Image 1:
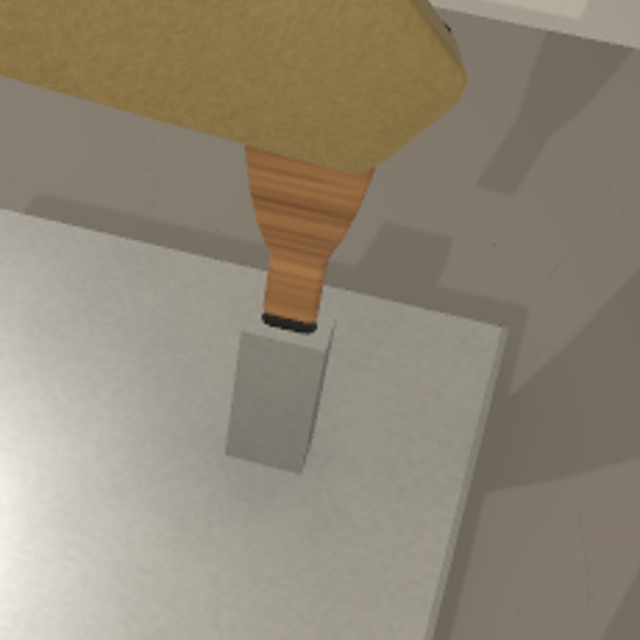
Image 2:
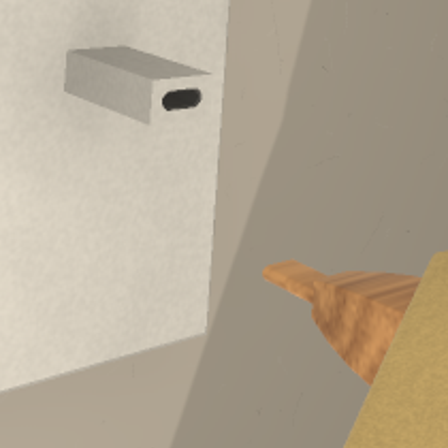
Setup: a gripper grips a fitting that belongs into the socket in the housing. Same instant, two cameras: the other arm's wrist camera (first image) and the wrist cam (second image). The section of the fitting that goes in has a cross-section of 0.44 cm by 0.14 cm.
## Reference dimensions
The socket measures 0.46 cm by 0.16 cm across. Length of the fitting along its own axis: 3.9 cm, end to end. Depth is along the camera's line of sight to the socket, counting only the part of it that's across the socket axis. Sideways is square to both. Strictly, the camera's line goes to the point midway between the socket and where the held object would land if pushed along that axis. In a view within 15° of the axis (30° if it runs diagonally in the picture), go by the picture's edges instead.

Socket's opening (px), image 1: (289, 321)
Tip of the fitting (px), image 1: (290, 312)
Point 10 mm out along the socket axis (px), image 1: (302, 241)
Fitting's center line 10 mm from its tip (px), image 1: (305, 218)
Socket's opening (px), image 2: (182, 99)
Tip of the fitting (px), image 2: (278, 269)
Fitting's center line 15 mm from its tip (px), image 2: (384, 321)
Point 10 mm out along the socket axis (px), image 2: (238, 119)
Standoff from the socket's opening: 16 mm
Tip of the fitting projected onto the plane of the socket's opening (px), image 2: (185, 223)
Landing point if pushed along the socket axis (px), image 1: (268, 440)
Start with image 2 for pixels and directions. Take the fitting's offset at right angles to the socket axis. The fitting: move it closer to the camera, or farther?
Closer
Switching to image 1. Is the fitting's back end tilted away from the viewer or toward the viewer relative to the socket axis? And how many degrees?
Toward, 0.2 degrees
